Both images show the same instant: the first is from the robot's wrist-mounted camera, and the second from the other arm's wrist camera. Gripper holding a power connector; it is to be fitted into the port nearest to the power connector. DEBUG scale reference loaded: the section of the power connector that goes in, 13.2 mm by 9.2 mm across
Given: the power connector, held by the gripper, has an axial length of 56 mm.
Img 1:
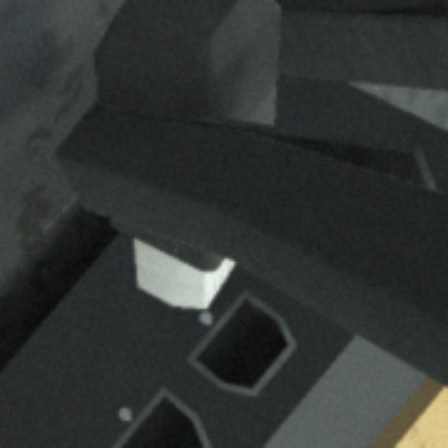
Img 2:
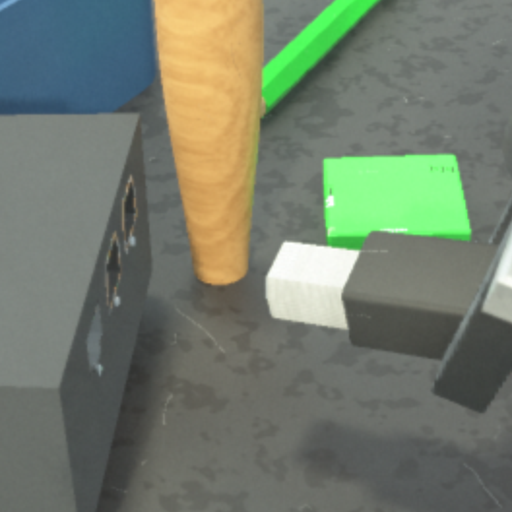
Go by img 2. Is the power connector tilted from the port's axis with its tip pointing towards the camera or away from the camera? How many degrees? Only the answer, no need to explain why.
18.2° away
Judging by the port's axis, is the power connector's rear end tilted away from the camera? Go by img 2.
No
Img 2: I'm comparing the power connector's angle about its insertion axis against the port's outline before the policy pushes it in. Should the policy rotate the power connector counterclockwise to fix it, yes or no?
No.
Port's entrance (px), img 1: [245, 347]
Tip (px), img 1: [190, 270]
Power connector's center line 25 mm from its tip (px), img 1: [188, 165]
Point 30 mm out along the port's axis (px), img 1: [191, 280]
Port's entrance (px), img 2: [112, 270]
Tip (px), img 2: [279, 275]
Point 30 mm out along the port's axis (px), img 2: [267, 272]
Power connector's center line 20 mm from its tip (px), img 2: [381, 290]
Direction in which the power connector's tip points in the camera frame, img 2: [-0.85, -0.16, 0.50]
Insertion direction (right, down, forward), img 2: [-0.97, -0.03, 0.22]
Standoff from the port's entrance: 32.4 mm
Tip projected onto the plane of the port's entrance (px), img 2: [112, 273]
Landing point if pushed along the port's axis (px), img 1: [247, 343]
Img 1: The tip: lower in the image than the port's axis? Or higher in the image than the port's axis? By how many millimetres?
0.6 mm higher
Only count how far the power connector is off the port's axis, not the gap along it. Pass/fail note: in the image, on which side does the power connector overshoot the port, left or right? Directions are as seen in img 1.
Right
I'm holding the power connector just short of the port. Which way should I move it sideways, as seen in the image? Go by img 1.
Left.
